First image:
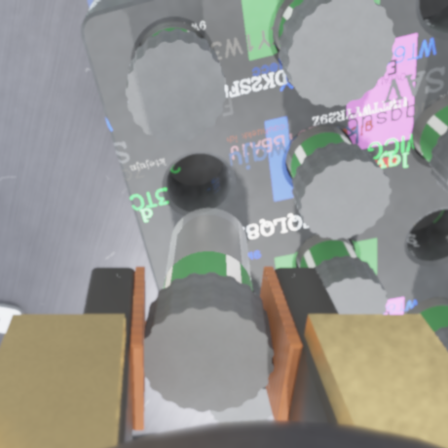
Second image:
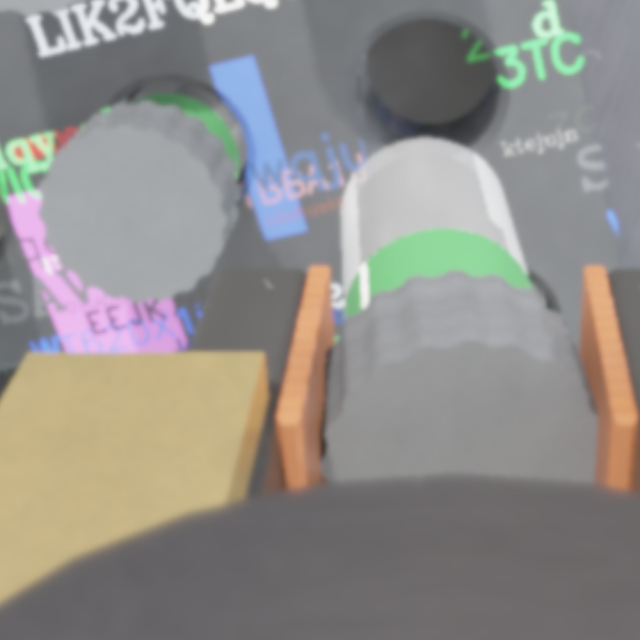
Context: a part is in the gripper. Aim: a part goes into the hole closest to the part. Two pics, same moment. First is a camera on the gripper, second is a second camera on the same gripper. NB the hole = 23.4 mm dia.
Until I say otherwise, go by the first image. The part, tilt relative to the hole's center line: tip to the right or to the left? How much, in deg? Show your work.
Tip at (208, 241)
50 mm back along its center line: (206, 348)
If it were straight, that would be at (226, 366)
The difference has a component of 17.5 px to the left
At about 4.78 px/mm, that's 17.5 / 4.78 = 3.7 mm
Its tail end leans asin(3.7 / 50) = 4° that way, so its tip points to the right
Answer: Right, 4°

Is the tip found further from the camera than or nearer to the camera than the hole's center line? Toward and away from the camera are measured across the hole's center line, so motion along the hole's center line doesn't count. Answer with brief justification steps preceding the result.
The first image: tip at (208, 241), hole at (198, 186)
The second image: tip at (423, 212), hole at (427, 93)
Let g be the gap along the axis, d the offset away from the first image's camera, and s the offset to the right in the first image
s ≈ 0.6 mm
In the first image it looks 15.9 mm out along the axis: 0.45 g + 0.9 d = 15.9
In the second image it looks 15.3 mm out along the axis: 0.25 g - 0.93 d + 0.26 s = 15.3
Solving: g = 44.2 mm, d = -4.4 mm
Answer: Nearer

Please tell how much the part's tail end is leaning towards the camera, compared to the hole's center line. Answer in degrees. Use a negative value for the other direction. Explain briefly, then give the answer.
Tip at (208, 241)
50 mm back along its center line: (206, 348)
If it were straight, that would be at (226, 366)
The difference has a component of 19.4 px nearer to the camera
At about 3.42 px/mm, that's 19.4 / 3.42 = 5.7 mm
Its tail end leans asin(5.7 / 50) = 7° that way, so its tip points further from the camera
Answer: 7
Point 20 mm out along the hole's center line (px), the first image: (202, 213)
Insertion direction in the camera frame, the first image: [0.00, -0.61, 0.80]
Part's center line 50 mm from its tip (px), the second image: (459, 432)
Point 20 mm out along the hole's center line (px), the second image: (425, 127)
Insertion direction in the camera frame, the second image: [0.00, -0.43, 0.90]
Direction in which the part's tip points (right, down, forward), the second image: [-0.09, -0.51, 0.85]
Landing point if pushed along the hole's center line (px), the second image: (429, 120)
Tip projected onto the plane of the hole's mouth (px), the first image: (198, 174)

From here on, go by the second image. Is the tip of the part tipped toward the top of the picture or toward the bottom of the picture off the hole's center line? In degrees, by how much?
Up, 6°

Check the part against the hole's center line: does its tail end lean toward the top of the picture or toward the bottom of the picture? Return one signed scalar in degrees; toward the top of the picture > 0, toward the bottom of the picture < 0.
-6

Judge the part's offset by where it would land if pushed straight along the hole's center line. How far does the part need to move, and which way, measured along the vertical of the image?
4.5 mm toward the top
